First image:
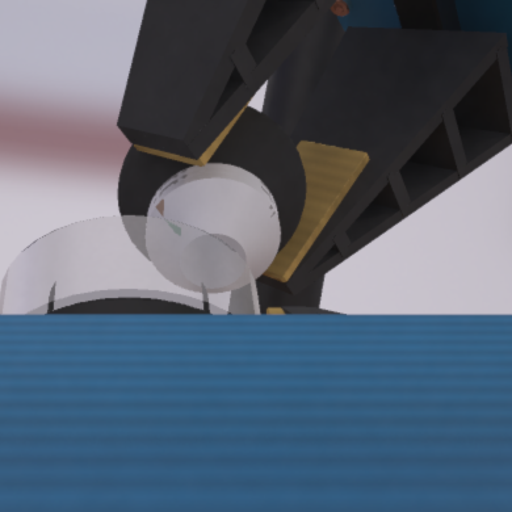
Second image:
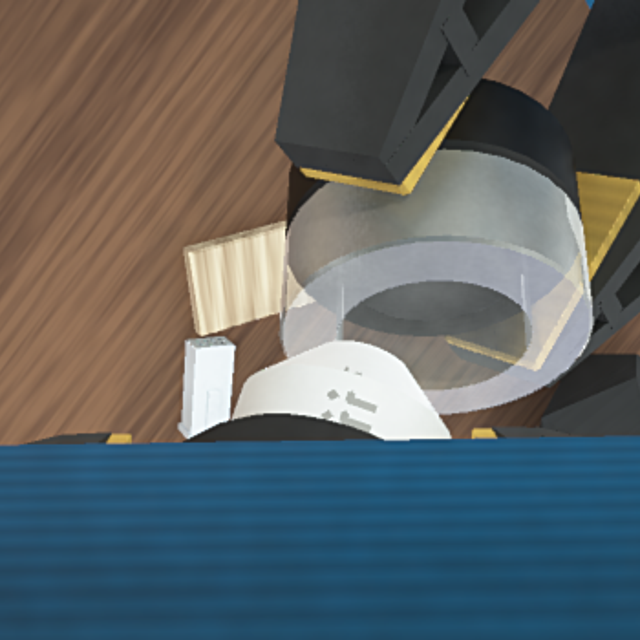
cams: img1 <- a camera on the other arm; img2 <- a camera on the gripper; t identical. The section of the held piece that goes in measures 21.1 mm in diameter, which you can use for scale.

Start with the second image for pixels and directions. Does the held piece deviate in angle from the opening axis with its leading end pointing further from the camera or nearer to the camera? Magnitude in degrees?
Nearer, 2°
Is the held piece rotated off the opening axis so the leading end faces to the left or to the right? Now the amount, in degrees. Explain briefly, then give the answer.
Leading end at (362, 368)
10 mm back along its center line: (335, 456)
If it were straight, that would be at (360, 457)
The difference has a component of 25.7 px to the left
At about 10.48 px/mm, that's 25.7 / 10.48 = 2.5 mm
Its back end leans asin(2.5 / 10) = 14° that way, so its leading end points to the right
=> Right, 14°
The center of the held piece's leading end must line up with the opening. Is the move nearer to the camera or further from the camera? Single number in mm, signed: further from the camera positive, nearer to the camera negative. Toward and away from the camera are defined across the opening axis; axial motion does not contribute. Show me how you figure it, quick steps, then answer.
The second image: leading end at (362, 368), opening at (432, 340)
The first image: leading end at (213, 261), opening at (128, 306)
Let g be the gap along the axis, d the offset away from the second image's camera, and s the offset to the right in the second image
s ≈ -7.5 mm
In the second image it looks 2.4 mm out along the axis: 0.83 g + 0.56 d + 0.02 s = 2.4
In the first image it looks 12.7 mm across the axis (right is positive): -0.89 d - 0.45 s = 12.7
Solving: g = 10.1 mm, d = -10.5 mm
=> +10.5
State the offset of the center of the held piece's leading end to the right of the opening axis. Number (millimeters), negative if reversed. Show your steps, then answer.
Leading end at (362, 368), opening at (432, 340)
Gap along the axis ≈ 10.1 mm
Pushed straight in, it lands at (363, 286)
Its miss has a component of 69.1 px to the left
Scale that way ≈ 9.2 px/mm
Offset = 69.1 / 9.2 = 7.5 mm
=> -7.5
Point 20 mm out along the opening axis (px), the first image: (128, 206)
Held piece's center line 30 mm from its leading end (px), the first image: (209, 171)
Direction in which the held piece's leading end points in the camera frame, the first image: [-0.07, 0.64, -0.77]
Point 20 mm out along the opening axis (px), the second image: (436, 501)
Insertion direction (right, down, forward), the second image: [0.04, -0.89, 0.45]
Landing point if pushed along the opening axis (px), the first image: (218, 315)
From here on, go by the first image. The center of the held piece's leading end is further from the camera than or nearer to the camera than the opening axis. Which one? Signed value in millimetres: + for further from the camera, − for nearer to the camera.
+3.1
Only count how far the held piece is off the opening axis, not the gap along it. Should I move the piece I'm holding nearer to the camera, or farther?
I should move it nearer.
